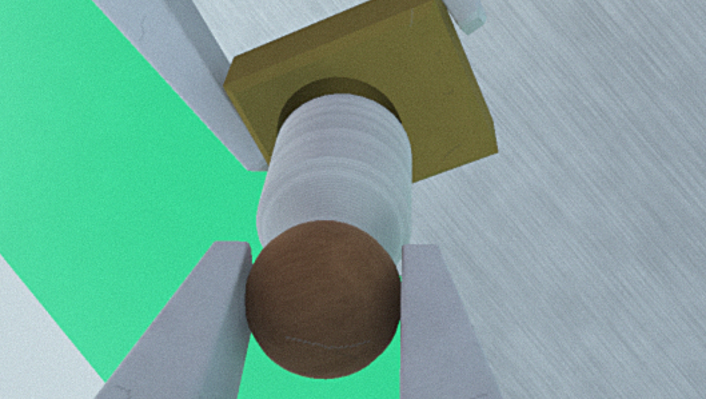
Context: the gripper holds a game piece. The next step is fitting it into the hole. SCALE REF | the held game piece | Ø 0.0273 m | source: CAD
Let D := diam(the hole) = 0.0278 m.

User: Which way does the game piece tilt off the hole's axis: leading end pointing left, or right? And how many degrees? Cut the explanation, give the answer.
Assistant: right, 1°
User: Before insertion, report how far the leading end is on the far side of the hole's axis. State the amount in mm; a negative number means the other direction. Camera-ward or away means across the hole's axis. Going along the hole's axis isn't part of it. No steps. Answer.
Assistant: -5.4
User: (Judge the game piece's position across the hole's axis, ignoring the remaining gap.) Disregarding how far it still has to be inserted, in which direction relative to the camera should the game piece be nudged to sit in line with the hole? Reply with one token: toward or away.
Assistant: away
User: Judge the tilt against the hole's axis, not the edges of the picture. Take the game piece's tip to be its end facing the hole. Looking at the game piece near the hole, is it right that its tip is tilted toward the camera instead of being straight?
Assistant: No
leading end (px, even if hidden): (343, 156)
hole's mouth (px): (339, 134)
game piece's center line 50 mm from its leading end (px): (323, 301)
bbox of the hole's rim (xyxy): [277, 77, 403, 188]
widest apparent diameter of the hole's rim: 126 px
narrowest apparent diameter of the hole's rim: 111 px
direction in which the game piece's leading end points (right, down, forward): [0.04, -0.51, 0.86]
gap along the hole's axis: 18.6 mm
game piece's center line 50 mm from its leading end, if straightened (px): (325, 315)
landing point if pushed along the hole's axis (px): (348, 113)
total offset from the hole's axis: 5.5 mm
